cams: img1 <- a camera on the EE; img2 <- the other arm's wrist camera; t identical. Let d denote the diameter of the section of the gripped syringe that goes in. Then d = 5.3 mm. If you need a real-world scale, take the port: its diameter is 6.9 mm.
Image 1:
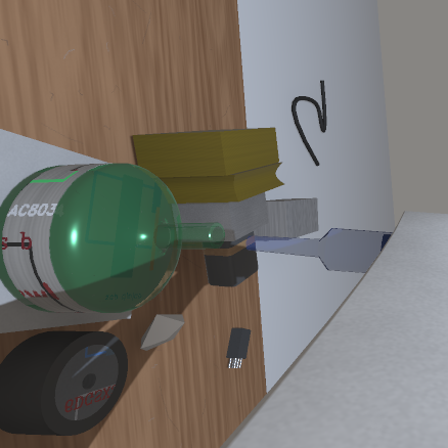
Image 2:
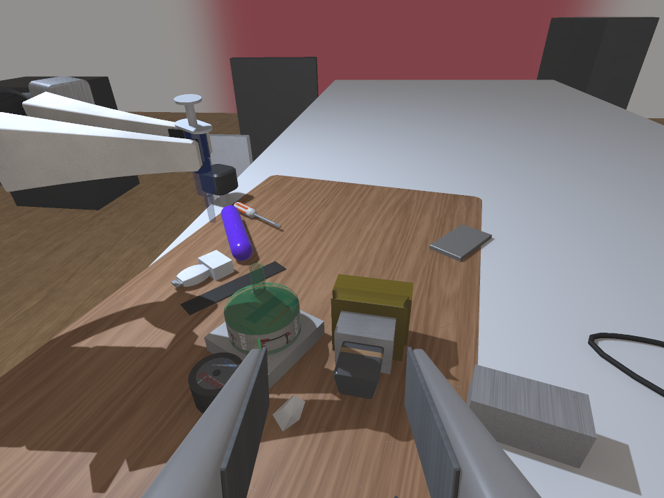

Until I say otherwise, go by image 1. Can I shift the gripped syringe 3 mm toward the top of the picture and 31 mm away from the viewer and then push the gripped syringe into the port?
Not yet. Swing the gripped syringe's rear end 5° toward the top of the picture and 6° toward the viewer, pivoting on its leading end. Then make that move, and guide it straight in.
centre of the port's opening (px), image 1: [217, 235]
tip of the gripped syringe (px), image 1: [249, 242]
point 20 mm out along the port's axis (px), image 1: [269, 234]
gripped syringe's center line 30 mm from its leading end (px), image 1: [352, 250]
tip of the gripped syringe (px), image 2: [212, 221]
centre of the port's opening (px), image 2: [256, 266]
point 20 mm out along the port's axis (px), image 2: [252, 241]
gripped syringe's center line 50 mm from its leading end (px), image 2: [199, 153]
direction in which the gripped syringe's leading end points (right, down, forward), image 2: [-0.02, 0.78, 0.62]
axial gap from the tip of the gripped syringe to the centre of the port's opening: 29 mm
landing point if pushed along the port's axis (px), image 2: [220, 257]
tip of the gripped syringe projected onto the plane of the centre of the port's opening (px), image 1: [154, 244]
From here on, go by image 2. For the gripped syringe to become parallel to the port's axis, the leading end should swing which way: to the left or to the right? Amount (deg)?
0°
